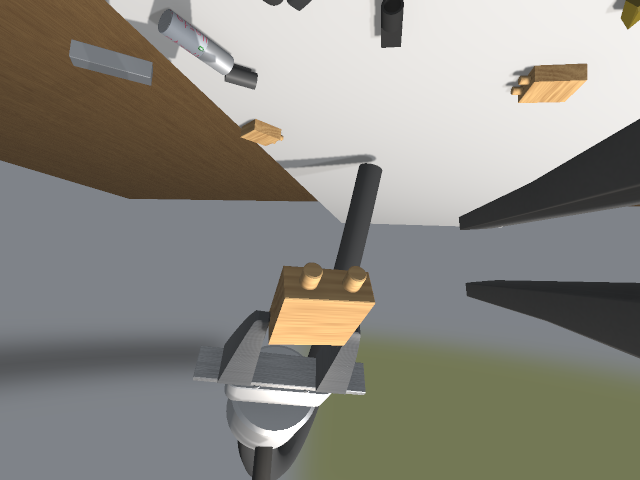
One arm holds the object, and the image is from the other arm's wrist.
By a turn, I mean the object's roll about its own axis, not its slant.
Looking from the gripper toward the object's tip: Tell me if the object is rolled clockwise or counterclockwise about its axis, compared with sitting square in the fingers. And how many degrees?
Clockwise, 6°
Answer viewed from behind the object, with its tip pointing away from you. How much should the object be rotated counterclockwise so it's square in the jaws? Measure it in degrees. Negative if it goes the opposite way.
+6
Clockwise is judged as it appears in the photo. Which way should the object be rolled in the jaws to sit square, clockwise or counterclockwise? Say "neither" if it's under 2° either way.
Clockwise
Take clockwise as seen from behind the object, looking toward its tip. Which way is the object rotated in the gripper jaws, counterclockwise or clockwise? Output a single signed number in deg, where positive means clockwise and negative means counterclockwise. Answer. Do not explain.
+6
